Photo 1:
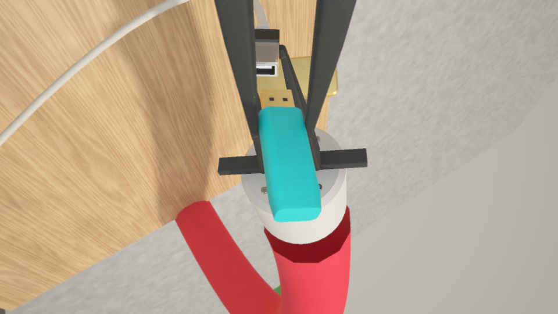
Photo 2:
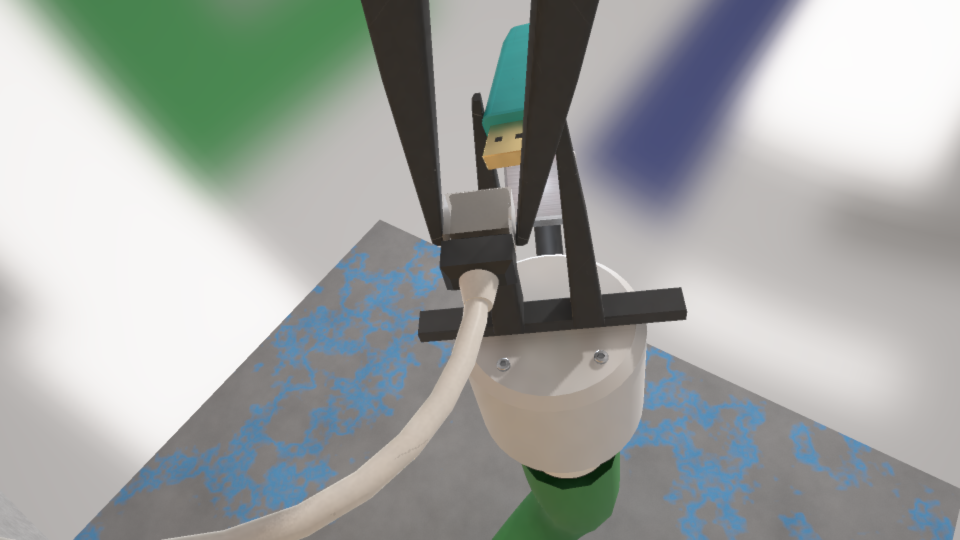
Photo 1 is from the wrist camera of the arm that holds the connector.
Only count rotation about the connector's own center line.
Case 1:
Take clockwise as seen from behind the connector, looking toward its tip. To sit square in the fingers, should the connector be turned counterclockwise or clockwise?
counterclockwise
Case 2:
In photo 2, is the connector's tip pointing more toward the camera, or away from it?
toward
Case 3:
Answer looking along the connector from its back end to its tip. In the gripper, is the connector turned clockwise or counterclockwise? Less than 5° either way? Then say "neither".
clockwise
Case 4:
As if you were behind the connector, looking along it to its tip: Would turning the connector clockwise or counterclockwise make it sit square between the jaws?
counterclockwise
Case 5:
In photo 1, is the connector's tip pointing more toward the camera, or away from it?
away
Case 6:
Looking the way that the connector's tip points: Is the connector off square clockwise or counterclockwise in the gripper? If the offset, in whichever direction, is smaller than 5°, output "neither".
clockwise
